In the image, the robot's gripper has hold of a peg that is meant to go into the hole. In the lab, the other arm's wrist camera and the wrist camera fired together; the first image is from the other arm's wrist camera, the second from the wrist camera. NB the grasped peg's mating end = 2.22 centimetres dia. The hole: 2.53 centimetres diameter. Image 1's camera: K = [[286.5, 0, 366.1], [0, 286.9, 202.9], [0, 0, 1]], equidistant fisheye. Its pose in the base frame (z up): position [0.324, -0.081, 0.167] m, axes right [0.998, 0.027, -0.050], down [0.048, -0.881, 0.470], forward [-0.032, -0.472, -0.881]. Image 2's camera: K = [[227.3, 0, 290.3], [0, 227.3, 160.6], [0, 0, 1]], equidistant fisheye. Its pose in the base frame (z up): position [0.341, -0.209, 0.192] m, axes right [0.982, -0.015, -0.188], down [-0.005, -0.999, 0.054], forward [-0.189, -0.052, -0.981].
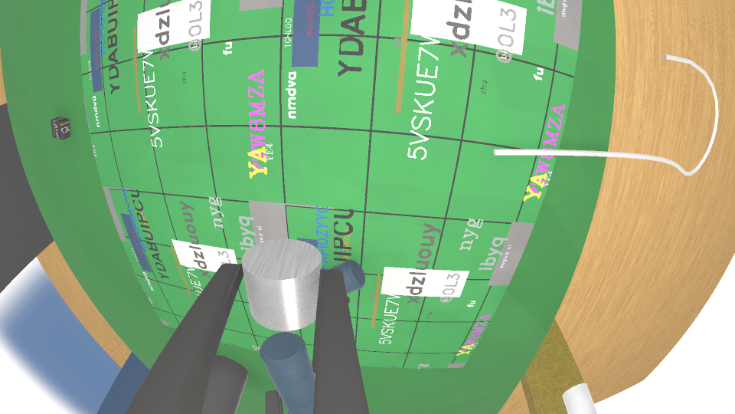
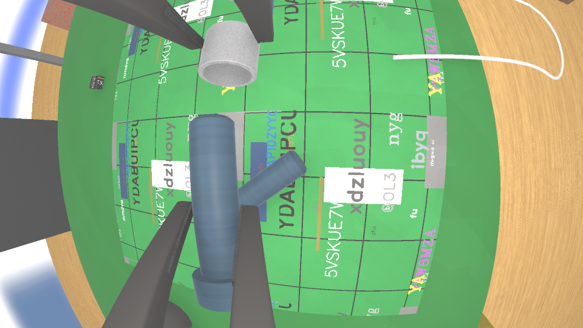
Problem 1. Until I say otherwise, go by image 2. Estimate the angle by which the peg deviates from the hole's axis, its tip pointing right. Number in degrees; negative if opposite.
-7
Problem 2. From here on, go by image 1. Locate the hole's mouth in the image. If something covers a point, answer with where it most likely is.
[286, 306]
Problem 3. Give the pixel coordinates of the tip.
[281, 345]
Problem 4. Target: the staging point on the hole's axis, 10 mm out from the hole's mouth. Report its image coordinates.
[288, 323]
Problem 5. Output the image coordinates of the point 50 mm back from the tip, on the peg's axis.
[303, 400]
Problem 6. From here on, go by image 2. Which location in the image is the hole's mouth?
[226, 75]
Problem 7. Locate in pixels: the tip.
[211, 120]
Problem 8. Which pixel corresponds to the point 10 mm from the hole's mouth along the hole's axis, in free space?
[224, 93]
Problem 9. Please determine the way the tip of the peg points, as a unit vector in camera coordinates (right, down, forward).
[-0.08, -0.99, 0.10]
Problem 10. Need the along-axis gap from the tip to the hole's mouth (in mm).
23.8 mm
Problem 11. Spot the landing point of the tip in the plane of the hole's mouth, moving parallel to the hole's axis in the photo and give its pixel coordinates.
[217, 75]
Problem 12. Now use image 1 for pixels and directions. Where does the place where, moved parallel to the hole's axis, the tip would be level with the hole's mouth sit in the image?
[275, 307]
